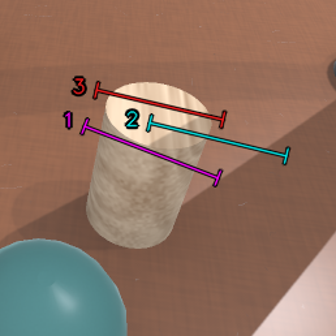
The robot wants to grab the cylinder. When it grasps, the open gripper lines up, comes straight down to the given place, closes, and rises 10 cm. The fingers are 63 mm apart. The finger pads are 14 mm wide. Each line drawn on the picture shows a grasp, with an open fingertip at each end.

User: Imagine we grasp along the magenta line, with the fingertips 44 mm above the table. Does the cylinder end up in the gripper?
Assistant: Yes.
